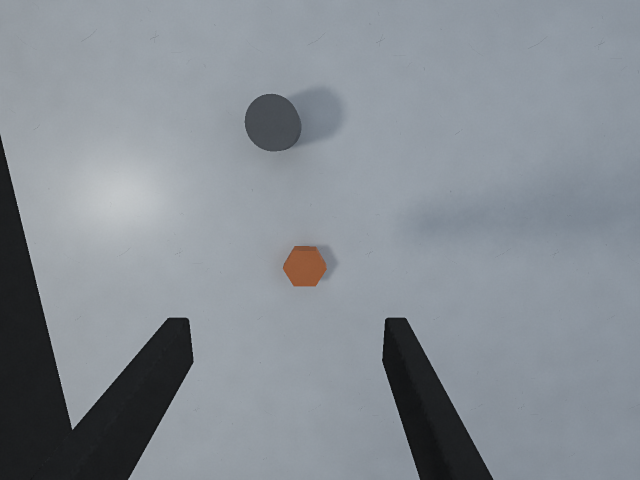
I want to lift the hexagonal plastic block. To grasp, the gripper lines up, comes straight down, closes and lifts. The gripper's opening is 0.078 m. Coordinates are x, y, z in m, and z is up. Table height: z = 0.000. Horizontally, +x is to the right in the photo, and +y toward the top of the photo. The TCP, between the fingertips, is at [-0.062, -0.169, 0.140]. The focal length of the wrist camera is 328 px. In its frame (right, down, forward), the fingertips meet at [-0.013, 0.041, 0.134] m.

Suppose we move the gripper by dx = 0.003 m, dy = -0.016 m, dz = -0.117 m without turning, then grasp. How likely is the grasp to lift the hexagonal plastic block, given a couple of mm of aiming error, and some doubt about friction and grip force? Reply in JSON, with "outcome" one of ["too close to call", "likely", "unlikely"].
{"outcome": "unlikely"}
